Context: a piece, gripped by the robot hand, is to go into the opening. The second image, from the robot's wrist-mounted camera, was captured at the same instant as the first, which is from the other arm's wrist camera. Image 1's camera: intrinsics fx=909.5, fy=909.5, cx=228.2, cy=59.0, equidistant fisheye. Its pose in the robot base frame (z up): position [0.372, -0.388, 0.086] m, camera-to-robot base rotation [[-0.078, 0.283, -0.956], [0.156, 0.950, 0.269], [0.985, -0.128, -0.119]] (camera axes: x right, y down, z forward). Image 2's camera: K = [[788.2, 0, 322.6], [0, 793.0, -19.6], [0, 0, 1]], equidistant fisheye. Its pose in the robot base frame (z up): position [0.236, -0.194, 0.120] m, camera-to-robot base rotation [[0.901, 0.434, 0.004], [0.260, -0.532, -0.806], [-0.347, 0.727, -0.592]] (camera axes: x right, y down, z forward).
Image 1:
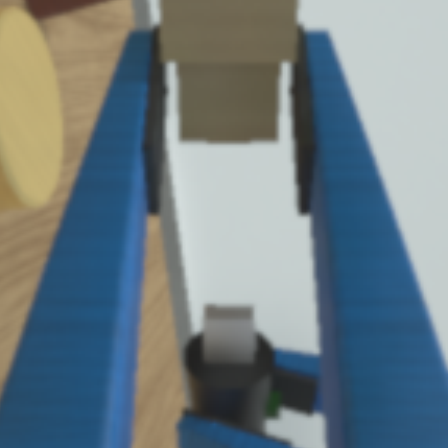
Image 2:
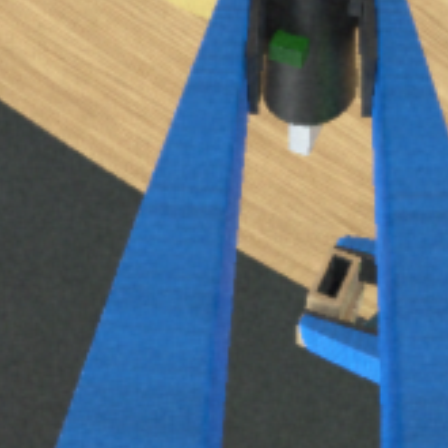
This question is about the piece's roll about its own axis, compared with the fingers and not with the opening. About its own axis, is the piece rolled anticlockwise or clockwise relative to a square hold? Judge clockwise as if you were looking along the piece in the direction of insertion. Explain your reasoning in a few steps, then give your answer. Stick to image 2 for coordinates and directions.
Across its leading end, its midline runs from (299, 131) to (317, 137)
Square in the fingers, that would run from (298, 134) to (318, 134)
So it's rolled about 19° clockwise
Answer: clockwise
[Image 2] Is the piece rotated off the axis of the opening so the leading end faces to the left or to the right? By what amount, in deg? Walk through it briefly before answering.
Leading end at (308, 134)
20 mm back along its center line: (310, 47)
If it were straight, that would be at (310, 47)
The difference has a component of 0.0 px to the right
At about 6.98 px/mm, that's 0.0 / 6.98 = 0.0 mm
Its rear end leans asin(0.0 / 20) = 0° that way
Answer: 0°
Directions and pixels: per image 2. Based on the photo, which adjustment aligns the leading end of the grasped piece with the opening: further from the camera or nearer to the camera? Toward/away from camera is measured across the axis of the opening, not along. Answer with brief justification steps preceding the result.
Image 2: leading end at (308, 134), opening at (334, 276)
Image 1: leading end at (229, 312), opening at (228, 125)
Let g be the gap along the axis, d the offset away from image 2's camera, and s the offset to the right in image 2
s ≈ -6.1 mm
In image 2 it looks 22.3 mm out along the axis: 0.47 g + 0.88 d + 0.04 s = 22.3
In image 1 it looks 30.7 mm out along the axis: 0.78 g - 0.2 d + 0.59 s = 30.7
Solving: g = 44.5 mm, d = 1.9 mm
Answer: nearer
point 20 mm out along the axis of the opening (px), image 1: (228, 237)
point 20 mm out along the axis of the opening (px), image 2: (339, 225)
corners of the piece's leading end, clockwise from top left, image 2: (308, 113), (326, 118), (308, 156), (290, 150)
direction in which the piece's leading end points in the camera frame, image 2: [-0.03, 0.76, 0.65]
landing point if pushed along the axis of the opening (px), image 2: (305, 266)
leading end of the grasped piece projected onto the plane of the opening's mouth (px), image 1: (229, 95)
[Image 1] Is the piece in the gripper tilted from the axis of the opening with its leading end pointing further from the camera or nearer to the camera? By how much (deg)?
0°
